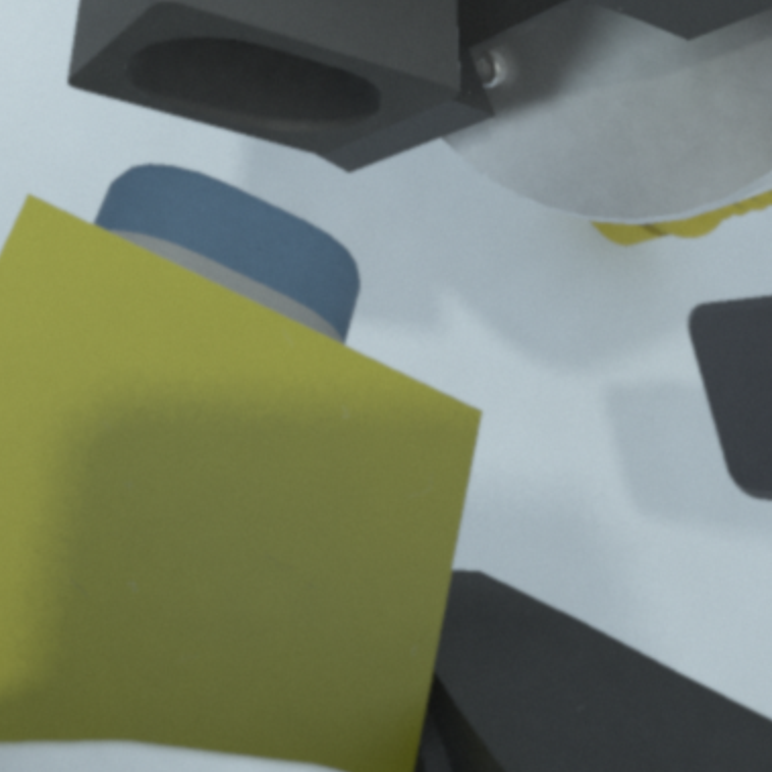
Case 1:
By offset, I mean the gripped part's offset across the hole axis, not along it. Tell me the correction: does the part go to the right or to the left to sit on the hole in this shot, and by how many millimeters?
To the right, 1 millimeter
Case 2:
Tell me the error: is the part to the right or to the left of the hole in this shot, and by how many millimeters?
To the left, 1 millimeter
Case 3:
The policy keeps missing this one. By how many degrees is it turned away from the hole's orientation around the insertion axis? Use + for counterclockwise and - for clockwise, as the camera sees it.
11°
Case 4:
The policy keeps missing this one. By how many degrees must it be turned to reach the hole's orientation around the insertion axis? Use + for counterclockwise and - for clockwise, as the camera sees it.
-11°
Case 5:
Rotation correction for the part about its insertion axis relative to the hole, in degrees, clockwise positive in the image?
+11
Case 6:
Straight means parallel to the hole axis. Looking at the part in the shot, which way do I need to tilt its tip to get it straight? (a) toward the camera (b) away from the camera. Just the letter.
a
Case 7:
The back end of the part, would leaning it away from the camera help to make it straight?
Yes
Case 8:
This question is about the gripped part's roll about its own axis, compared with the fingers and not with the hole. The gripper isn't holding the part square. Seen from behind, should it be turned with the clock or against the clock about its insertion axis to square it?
It should be turned against the clock.
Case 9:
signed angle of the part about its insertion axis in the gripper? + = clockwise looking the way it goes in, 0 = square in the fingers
+12°
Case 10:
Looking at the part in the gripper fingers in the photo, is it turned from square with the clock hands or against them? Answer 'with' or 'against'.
with
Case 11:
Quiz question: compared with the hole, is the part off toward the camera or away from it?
Away from it
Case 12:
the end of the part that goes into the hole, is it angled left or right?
right
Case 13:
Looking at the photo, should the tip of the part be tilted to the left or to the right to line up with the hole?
To the left.
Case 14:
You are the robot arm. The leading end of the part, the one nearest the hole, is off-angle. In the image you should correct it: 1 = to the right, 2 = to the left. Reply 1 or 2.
2
